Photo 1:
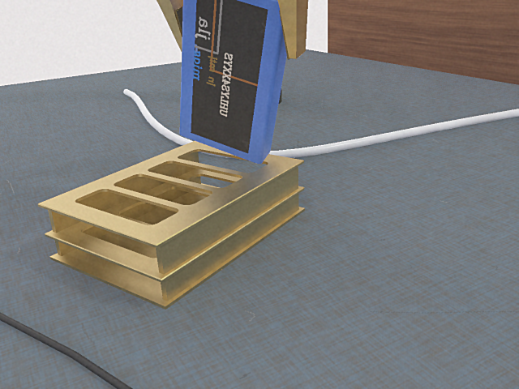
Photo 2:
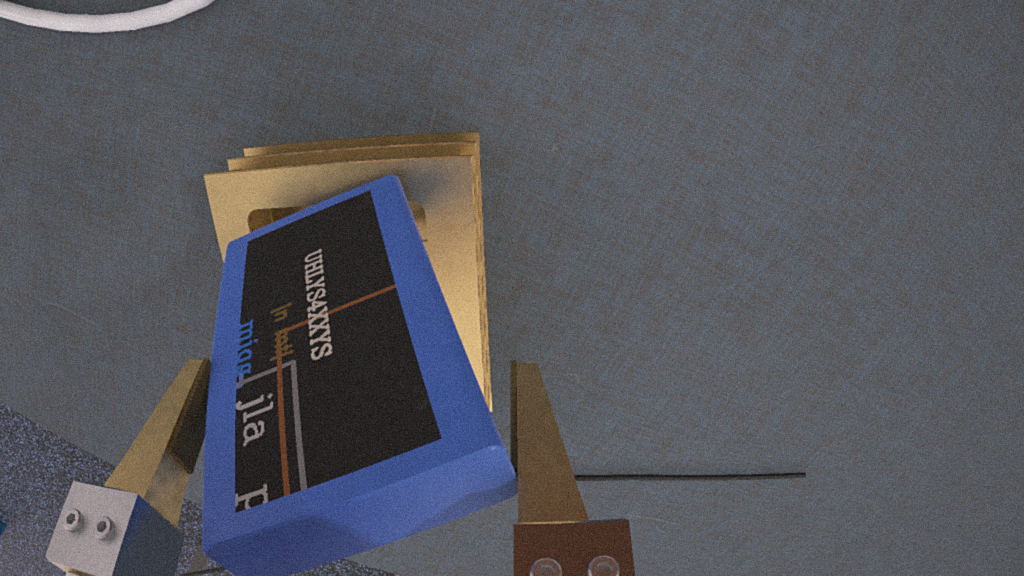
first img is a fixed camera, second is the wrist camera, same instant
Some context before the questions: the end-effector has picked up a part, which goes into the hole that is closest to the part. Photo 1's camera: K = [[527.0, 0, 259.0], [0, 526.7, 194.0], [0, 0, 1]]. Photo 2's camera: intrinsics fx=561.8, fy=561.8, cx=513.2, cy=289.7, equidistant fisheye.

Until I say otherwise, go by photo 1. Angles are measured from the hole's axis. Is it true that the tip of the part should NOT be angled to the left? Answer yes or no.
yes
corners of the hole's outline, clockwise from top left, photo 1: (174, 157), (196, 148), (271, 162), (250, 173)
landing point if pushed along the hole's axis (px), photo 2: (328, 219)
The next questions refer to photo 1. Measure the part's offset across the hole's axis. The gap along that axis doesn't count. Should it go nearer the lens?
Yes
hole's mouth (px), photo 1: (221, 160)
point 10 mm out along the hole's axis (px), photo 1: (220, 144)
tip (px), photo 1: (224, 142)
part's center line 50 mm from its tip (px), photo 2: (330, 347)
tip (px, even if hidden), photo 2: (318, 230)
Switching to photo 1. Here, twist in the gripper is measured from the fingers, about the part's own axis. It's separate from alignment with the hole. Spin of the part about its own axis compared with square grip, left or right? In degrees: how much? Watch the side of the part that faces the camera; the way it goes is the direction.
right, 11.3°
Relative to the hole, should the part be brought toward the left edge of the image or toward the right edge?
It should be brought toward the left edge.
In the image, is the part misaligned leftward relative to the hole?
No
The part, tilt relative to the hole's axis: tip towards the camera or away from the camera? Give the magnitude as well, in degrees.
away, 19.7°
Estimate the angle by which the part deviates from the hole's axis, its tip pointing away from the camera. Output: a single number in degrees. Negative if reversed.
19.7
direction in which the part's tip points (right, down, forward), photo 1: [-0.12, 0.74, 0.66]
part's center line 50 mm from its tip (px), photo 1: (232, 67)
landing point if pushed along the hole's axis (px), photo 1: (225, 157)
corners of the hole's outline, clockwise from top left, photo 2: (245, 210), (424, 200), (429, 263), (258, 268)
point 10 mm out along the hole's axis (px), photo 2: (324, 249)
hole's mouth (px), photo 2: (334, 236)
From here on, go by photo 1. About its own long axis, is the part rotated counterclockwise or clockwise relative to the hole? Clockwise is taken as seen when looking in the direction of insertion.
counterclockwise
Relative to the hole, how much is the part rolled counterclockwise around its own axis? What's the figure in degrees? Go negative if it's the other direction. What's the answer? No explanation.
13.0
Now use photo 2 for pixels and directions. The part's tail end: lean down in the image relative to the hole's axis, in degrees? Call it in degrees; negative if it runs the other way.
9.0
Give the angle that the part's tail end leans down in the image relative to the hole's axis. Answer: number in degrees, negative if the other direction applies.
9.0
